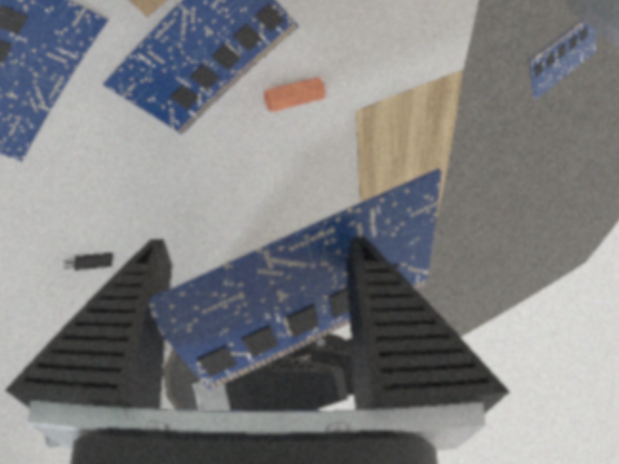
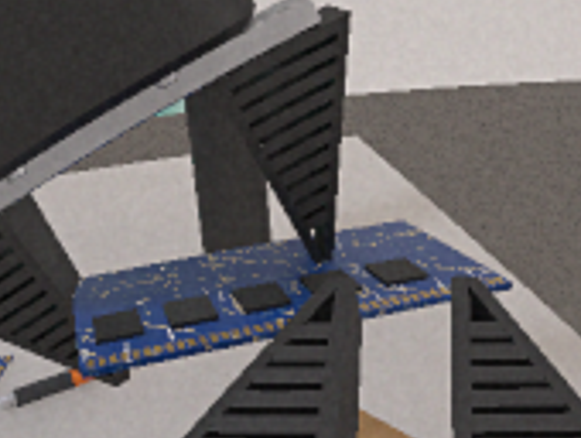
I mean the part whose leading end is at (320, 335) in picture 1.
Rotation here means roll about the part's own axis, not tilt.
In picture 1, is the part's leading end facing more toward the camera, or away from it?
away
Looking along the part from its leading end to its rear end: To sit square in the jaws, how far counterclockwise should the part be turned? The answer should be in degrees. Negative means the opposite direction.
24
